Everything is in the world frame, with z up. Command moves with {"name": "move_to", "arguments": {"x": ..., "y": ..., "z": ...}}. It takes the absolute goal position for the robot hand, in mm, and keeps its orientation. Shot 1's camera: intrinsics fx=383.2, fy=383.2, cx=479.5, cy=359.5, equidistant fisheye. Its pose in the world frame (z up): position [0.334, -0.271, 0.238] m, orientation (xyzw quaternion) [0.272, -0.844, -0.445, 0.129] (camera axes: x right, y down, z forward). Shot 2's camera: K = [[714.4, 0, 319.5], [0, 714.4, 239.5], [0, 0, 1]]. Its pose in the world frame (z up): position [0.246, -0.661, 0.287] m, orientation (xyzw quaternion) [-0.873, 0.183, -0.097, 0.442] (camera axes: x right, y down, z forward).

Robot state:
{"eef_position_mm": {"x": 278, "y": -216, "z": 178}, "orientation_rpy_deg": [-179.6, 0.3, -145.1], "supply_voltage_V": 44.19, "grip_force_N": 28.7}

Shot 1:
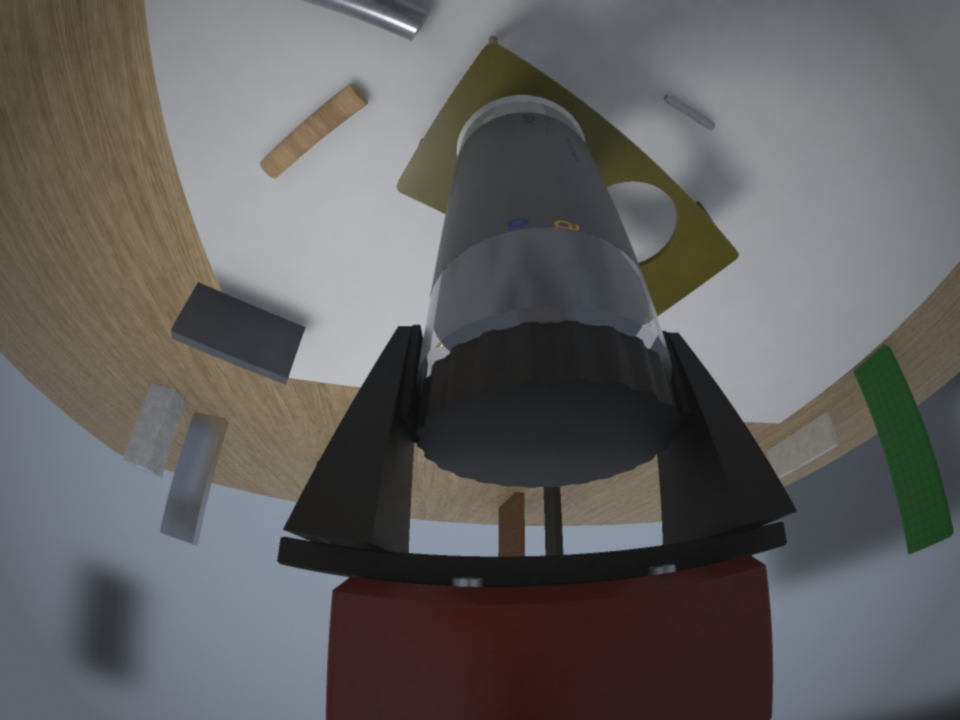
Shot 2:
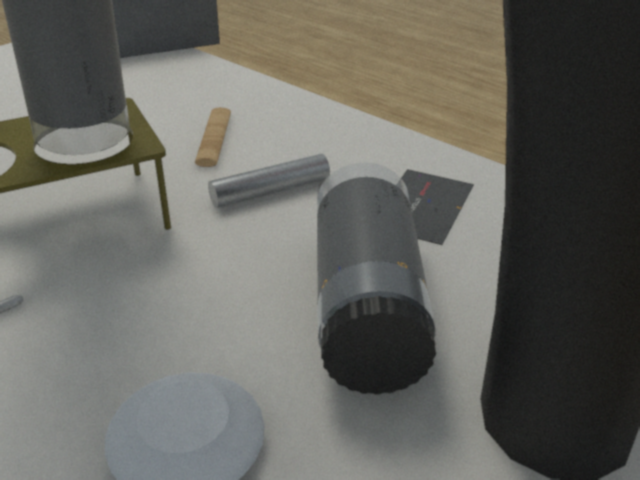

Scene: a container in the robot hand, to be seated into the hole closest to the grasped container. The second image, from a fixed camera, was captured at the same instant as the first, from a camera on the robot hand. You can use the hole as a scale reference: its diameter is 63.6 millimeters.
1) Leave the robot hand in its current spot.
{"name": "move_to", "arguments": {"x": 278, "y": -216, "z": 178}}
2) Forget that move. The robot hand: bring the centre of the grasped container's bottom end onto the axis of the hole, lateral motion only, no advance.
{"name": "move_to", "arguments": {"x": 278, "y": -216, "z": 178}}
